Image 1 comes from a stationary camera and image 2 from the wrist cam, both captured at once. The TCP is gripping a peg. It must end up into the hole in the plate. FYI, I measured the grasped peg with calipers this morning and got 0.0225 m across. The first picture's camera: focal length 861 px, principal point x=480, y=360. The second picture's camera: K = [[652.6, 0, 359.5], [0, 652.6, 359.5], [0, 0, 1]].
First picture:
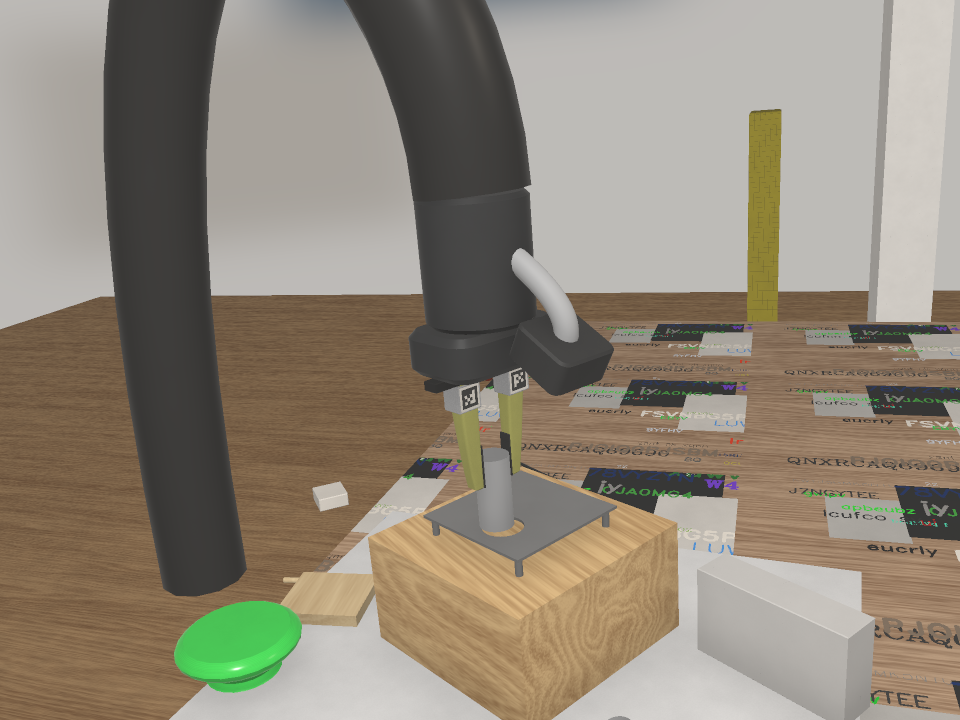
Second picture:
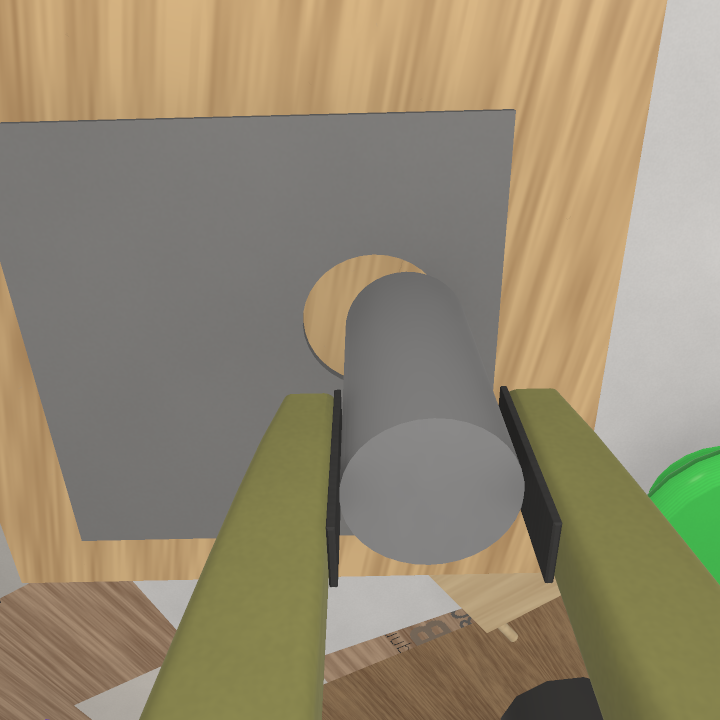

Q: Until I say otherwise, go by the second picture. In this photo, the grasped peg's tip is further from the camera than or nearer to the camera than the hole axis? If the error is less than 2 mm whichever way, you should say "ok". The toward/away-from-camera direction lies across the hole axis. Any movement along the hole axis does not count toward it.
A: ok

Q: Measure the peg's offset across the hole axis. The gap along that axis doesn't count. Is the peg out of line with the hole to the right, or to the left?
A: right

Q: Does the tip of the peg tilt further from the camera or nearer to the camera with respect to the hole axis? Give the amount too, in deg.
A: 0.0°
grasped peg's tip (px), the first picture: x=496, y=523
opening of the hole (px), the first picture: x=502, y=526
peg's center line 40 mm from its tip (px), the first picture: x=492, y=466
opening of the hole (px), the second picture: x=374, y=323
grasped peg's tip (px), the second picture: x=405, y=328
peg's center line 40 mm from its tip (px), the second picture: x=425, y=455
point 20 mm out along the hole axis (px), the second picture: x=377, y=373
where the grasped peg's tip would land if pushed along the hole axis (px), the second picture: x=404, y=319
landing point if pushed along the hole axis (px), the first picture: x=497, y=529

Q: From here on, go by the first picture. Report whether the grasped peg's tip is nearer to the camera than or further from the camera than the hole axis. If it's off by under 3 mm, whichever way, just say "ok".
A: nearer

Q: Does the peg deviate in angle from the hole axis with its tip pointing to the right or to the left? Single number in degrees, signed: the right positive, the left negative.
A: 0.0
